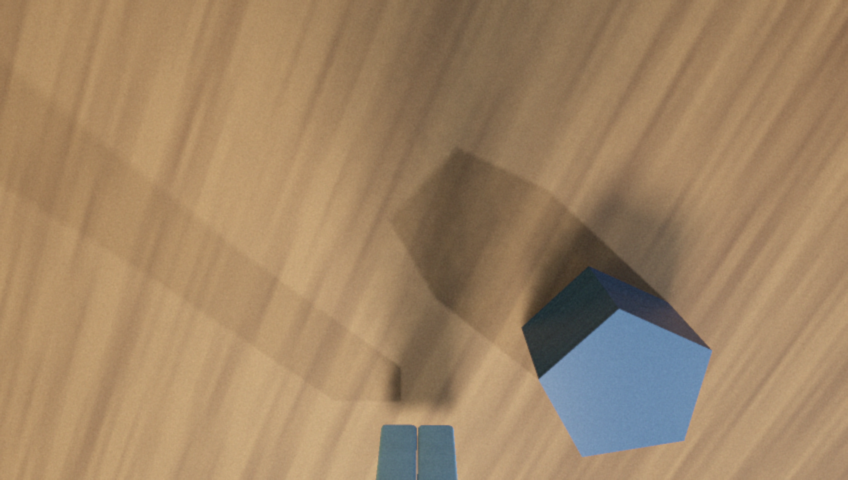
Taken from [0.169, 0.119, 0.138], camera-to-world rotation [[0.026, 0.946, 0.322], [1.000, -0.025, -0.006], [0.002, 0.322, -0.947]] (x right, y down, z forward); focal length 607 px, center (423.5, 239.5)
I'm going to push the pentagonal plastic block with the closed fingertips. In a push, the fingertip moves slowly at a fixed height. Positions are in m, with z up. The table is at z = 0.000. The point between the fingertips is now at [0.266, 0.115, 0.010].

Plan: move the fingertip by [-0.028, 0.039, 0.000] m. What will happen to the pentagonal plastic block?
It slides, and turns clockwise by about 30° (seen from above).

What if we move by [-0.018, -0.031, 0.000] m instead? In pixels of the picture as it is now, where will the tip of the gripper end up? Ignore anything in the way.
[285, 384]
